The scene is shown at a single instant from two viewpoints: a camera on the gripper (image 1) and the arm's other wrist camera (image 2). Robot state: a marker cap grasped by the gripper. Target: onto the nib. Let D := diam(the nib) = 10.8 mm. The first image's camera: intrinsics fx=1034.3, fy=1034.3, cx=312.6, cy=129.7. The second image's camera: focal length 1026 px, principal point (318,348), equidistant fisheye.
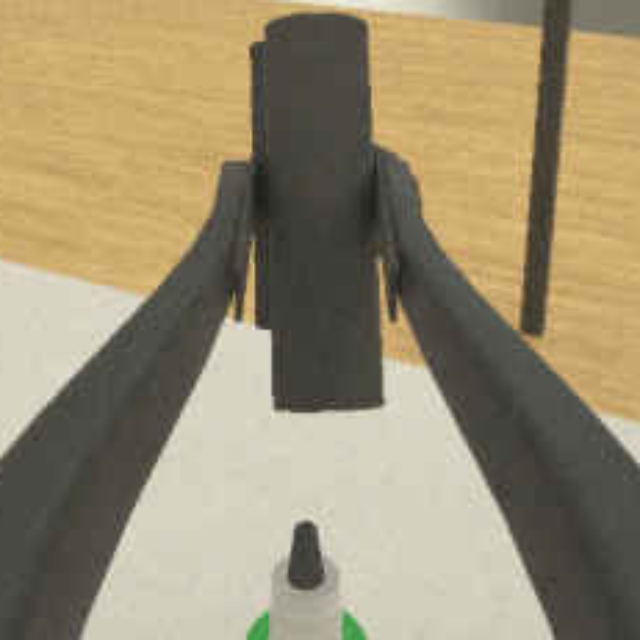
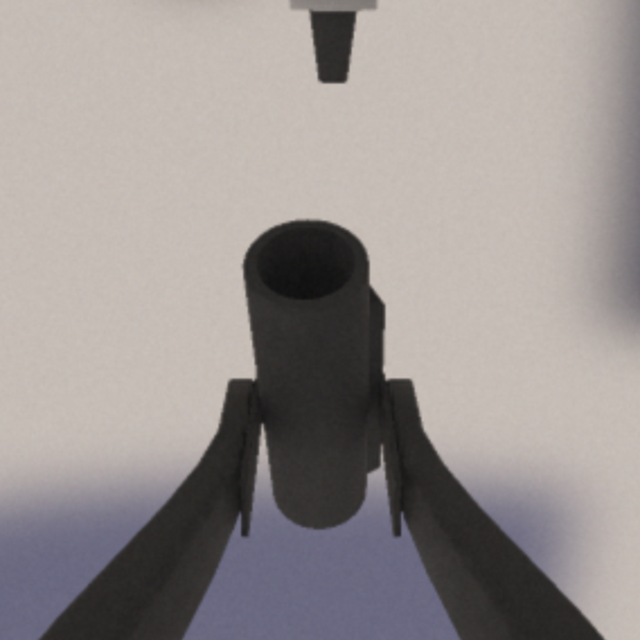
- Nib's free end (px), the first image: (305,528)
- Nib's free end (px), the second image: (332,81)
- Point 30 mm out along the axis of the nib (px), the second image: (331,331)
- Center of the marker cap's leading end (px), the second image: (305,262)
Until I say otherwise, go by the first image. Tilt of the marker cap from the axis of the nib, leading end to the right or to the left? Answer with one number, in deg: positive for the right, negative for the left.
2
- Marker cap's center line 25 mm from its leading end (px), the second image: (313,387)
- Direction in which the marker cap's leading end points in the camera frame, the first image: [0.03, 0.98, -0.20]
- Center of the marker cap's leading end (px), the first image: (328,408)
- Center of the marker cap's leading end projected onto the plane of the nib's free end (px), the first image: (327,537)
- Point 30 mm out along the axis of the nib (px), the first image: (305,341)
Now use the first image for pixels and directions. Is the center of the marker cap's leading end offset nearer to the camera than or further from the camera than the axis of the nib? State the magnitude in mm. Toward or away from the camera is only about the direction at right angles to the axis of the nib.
1.6 mm nearer
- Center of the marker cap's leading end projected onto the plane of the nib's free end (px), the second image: (305,83)
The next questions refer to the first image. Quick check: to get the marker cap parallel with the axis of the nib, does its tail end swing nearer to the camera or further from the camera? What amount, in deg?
31° nearer
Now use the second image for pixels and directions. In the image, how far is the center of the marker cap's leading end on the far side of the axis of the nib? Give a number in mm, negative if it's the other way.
-1.6
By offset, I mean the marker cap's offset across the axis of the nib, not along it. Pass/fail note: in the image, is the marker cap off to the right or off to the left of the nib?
Off to the left
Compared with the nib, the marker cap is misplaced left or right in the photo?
Left
